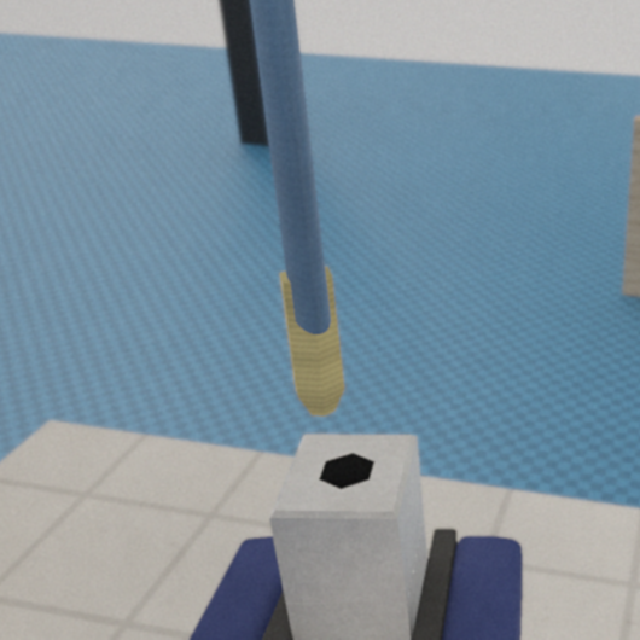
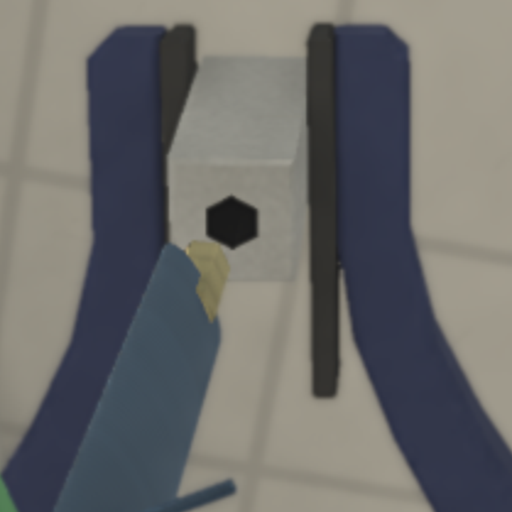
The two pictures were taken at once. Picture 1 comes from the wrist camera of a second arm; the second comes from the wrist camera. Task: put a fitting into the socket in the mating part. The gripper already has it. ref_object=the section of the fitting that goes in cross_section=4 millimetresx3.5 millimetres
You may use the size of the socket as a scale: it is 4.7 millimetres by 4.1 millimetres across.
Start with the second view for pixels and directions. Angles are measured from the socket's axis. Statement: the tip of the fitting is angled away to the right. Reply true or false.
true

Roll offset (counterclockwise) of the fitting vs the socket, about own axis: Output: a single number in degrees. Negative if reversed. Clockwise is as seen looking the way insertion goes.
+22.9
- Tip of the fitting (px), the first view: x=322, y=410
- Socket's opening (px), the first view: x=347, y=470
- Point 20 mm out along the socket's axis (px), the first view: x=315, y=244
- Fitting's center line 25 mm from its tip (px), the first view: x=282, y=81
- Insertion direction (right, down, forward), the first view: [0.00, 0.87, 0.48]
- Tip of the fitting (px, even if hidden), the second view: x=206, y=254
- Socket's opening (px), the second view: x=232, y=222
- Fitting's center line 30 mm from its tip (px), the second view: x=143, y=437
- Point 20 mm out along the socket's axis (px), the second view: x=201, y=349
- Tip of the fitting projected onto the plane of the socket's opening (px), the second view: x=215, y=221
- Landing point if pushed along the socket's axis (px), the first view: x=331, y=469

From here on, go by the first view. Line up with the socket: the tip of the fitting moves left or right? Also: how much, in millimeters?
Right, 1.2 mm

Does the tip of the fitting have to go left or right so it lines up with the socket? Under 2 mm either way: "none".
none
